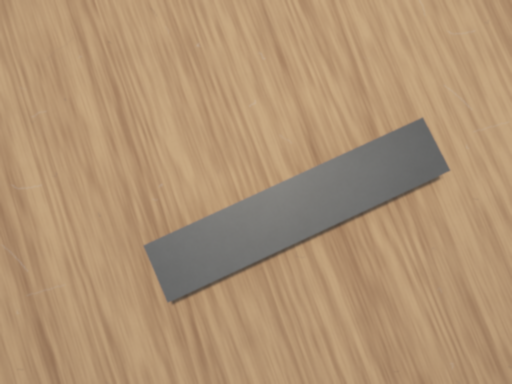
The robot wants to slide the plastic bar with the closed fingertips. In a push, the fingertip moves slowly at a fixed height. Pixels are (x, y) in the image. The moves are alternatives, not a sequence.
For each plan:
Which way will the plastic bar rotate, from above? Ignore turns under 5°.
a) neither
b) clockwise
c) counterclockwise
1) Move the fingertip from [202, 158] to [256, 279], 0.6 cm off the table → c
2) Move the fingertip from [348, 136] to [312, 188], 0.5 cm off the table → b
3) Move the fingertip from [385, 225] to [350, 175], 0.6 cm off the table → c
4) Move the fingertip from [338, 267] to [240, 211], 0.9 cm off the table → b
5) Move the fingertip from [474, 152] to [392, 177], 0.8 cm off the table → a
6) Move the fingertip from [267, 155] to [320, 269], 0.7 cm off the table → c
